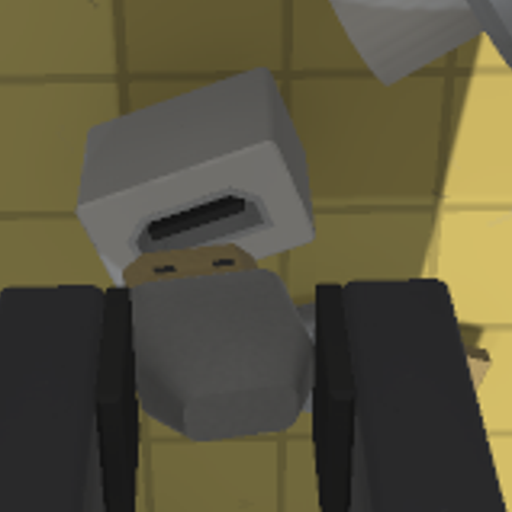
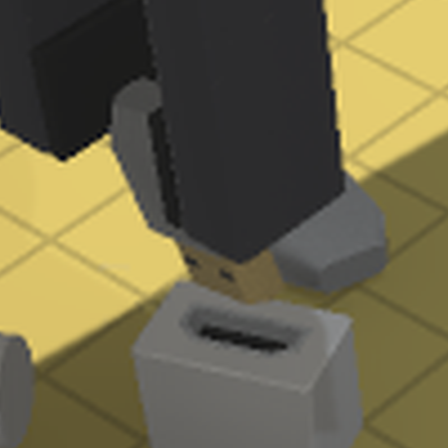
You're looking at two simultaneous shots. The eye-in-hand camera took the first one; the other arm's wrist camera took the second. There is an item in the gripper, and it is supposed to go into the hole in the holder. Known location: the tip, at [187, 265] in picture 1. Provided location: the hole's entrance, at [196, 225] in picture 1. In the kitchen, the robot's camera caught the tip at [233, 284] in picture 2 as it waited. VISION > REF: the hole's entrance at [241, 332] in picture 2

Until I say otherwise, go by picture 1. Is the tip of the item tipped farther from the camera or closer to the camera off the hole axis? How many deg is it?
7° farther

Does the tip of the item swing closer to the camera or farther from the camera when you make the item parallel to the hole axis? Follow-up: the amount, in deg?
7° closer

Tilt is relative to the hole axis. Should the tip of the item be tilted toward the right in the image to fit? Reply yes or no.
yes

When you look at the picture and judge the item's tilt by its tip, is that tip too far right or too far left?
The tip is too far left.

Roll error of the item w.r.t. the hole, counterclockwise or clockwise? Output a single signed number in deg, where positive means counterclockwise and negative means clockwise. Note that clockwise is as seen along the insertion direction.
-21
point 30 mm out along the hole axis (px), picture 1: [194, 403]
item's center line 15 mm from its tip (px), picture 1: [214, 338]
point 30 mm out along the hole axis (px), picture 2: [210, 138]
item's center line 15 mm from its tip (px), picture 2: [191, 187]
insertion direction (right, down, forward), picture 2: [-0.02, 0.68, 0.74]
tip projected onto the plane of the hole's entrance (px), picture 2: [242, 338]
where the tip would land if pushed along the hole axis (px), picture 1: [188, 220]
